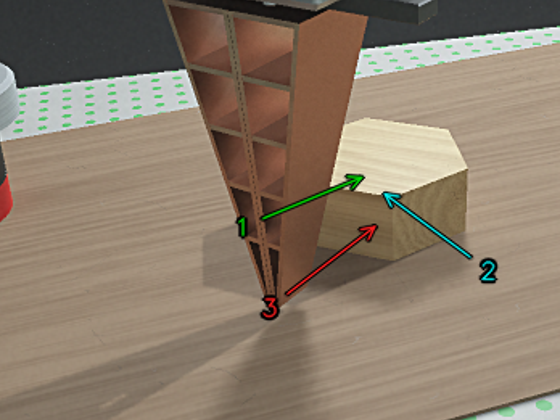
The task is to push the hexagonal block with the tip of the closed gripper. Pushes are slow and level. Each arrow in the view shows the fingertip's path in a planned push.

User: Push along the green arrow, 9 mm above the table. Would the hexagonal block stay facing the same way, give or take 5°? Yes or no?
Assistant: No

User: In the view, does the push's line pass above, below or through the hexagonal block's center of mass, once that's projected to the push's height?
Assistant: Above it

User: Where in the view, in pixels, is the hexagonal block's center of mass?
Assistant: (378, 185)

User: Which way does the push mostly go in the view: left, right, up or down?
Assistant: right

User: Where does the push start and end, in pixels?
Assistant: From (262, 218) to (361, 177)
